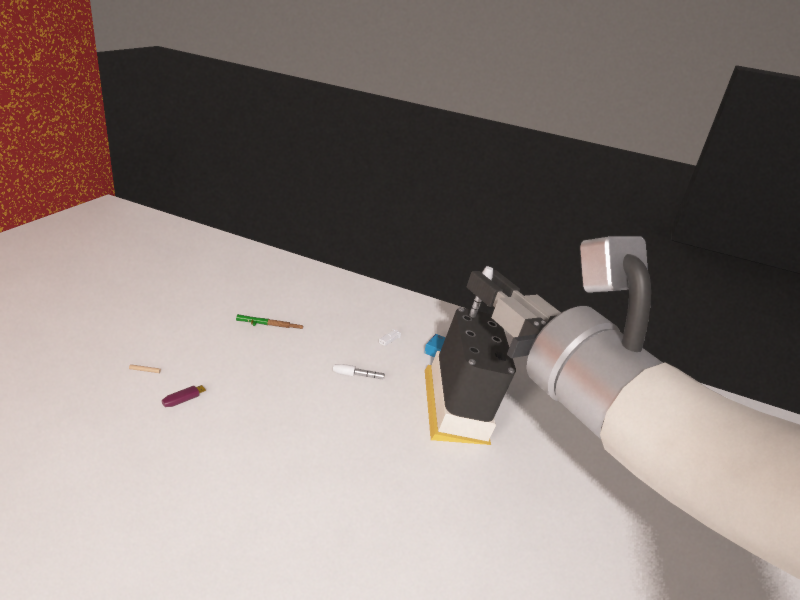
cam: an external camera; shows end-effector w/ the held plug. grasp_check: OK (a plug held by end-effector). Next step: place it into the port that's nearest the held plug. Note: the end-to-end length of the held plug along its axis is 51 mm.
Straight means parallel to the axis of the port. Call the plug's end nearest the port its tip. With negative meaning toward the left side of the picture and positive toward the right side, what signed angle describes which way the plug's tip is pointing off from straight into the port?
+2°
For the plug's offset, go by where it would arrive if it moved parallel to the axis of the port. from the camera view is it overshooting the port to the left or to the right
to the right
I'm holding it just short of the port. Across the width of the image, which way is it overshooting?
To the right.
